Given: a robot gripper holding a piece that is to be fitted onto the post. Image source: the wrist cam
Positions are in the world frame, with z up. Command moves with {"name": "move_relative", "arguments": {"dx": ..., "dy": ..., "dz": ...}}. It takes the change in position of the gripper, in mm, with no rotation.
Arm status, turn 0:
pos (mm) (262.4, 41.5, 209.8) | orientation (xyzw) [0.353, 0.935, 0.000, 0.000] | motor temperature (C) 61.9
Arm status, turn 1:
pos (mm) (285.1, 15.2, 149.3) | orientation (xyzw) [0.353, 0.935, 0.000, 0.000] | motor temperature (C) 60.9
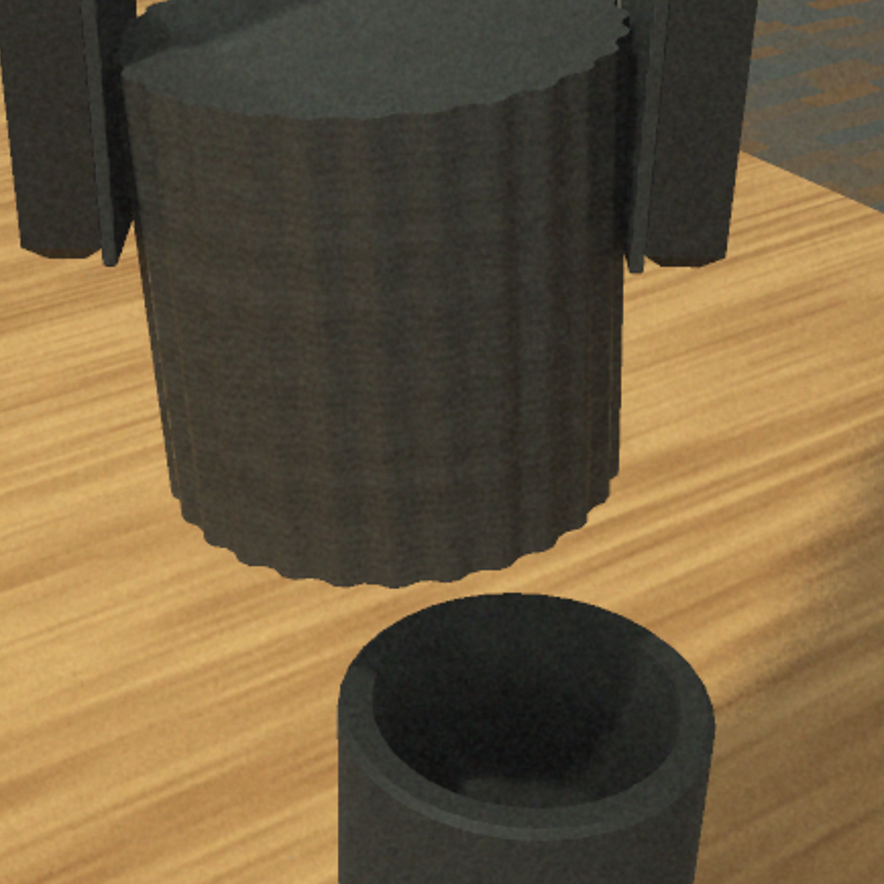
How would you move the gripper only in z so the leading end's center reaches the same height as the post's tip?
{"name": "move_relative", "arguments": {"dx": 0.0, "dy": 0.0, "dz": -15.1}}
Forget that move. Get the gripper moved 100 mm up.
{"name": "move_relative", "arguments": {"dx": 0.0, "dy": 0.0, "dz": 100.0}}
